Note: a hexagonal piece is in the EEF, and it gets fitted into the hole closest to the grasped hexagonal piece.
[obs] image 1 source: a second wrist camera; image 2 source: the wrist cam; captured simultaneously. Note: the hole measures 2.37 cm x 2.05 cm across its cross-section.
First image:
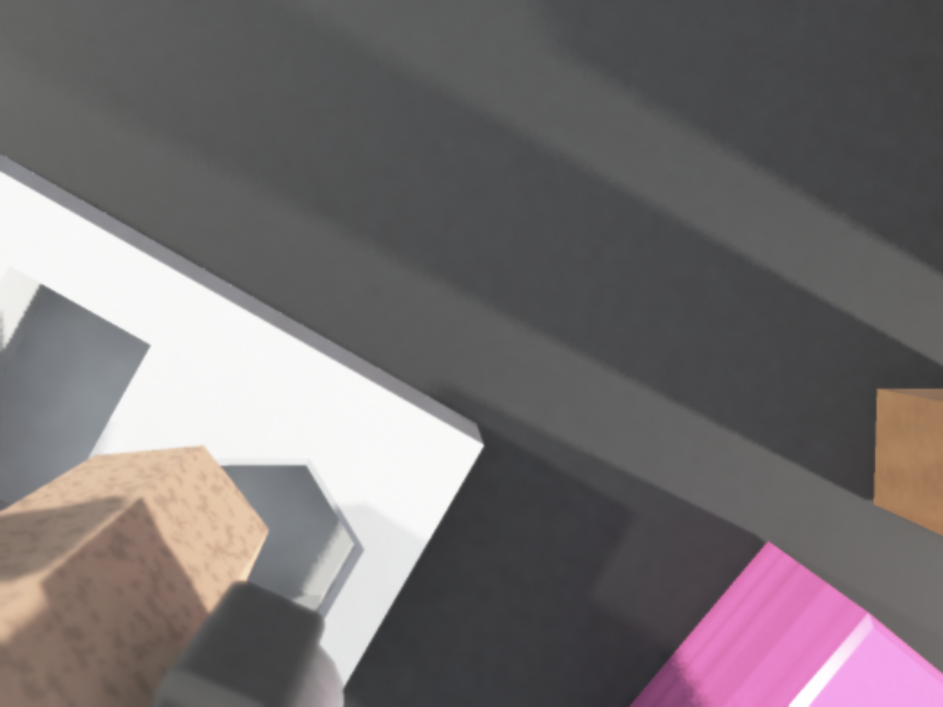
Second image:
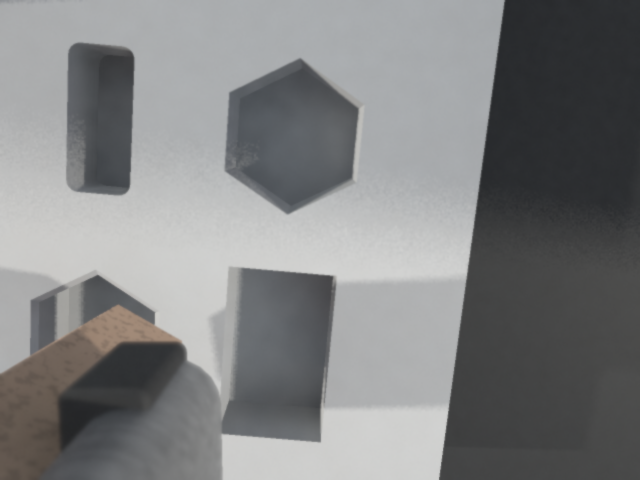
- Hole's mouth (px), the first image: (256, 550)
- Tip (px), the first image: (162, 539)
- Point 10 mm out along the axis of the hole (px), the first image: (236, 577)
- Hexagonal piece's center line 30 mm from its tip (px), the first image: (22, 686)
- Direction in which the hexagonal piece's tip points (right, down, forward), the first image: [-0.02, -0.12, 0.99]
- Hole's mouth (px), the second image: (94, 341)
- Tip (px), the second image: (120, 375)
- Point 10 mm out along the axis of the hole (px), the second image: (70, 362)
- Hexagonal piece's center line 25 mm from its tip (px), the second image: (40, 452)
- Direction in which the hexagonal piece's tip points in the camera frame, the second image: [0.03, -0.11, 0.99]
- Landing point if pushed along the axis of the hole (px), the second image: (143, 348)
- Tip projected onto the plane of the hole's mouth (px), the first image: (194, 511)

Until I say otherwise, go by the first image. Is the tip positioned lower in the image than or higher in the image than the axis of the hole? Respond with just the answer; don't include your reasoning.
Higher

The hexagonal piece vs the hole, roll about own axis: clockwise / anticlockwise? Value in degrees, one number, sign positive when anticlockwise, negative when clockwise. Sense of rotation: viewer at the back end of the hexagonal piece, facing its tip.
5

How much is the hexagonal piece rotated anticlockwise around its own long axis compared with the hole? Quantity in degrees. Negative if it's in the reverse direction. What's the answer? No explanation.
5

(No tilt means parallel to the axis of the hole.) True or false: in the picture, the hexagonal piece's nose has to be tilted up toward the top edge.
False

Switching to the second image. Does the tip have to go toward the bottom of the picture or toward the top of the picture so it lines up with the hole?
Up
